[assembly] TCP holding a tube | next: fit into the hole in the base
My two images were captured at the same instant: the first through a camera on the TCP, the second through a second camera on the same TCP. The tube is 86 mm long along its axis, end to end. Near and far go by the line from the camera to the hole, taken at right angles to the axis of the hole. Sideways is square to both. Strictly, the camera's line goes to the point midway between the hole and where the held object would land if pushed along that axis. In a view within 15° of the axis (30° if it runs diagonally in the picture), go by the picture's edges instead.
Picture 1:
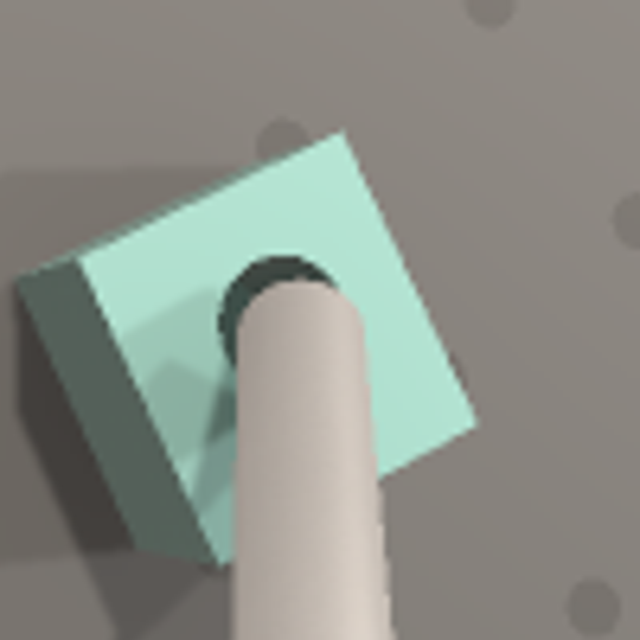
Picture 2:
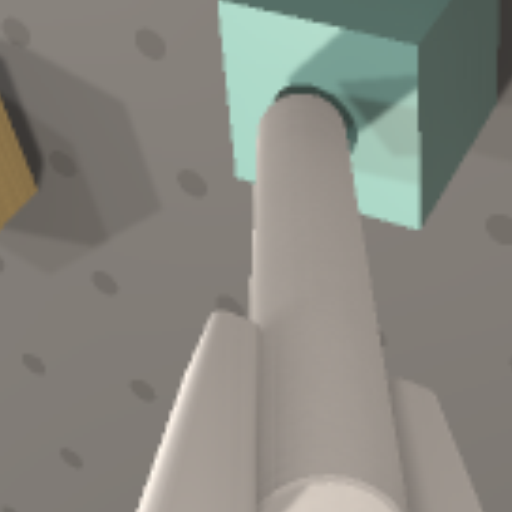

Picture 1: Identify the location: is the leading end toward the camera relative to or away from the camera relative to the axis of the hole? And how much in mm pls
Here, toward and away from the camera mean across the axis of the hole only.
0.0 mm
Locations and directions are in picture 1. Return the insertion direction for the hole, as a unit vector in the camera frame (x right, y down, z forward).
[-0.29, 0.20, 0.94]
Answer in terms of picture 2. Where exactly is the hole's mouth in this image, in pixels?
(314, 123)
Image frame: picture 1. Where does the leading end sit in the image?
(301, 337)
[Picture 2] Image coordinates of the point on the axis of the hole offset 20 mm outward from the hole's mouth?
(239, 221)
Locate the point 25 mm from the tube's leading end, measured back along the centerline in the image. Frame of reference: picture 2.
(306, 208)
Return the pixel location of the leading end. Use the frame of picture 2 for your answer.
(301, 136)
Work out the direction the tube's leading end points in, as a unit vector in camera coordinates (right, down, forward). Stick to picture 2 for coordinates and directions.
[0.00, -0.21, 0.98]
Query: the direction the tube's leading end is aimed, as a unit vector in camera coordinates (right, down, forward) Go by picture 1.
[0.00, -0.32, 0.95]
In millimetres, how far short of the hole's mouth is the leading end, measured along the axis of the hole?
4.3 mm
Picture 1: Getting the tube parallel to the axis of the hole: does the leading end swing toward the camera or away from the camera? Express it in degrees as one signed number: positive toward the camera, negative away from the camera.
+21
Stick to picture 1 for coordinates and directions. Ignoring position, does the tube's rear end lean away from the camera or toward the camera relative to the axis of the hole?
Toward
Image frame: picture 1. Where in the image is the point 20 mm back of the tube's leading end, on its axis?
(305, 460)
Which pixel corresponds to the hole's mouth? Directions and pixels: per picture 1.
(284, 324)
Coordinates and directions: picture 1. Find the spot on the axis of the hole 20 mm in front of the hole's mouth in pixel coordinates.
(359, 313)
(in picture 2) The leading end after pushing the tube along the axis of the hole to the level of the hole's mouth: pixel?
(316, 116)
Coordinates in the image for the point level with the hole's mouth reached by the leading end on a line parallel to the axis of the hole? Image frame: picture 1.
(285, 339)
